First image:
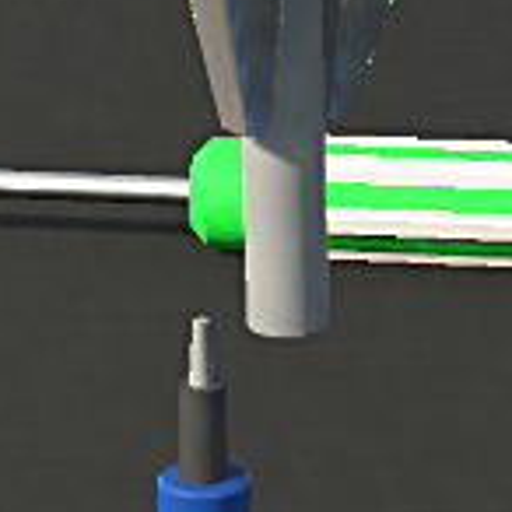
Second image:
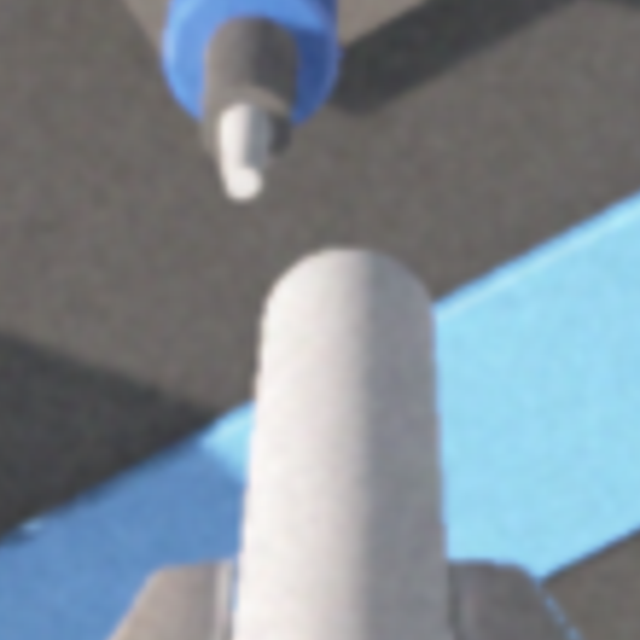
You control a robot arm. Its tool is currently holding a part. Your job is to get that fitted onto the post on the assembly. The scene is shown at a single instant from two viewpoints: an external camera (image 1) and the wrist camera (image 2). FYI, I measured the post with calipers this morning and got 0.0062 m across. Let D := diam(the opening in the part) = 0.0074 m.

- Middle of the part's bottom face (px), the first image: x=289, y=324
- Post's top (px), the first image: x=201, y=320
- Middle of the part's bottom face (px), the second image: x=350, y=323
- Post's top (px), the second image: x=242, y=182
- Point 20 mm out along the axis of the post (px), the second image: x=229, y=346
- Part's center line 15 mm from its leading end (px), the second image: x=347, y=455
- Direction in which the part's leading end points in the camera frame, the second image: [0.04, -0.42, 0.91]
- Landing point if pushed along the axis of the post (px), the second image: x=350, y=321
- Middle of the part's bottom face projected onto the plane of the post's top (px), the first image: x=289, y=326
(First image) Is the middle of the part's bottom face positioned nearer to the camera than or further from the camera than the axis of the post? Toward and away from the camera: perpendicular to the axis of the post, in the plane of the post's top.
Nearer
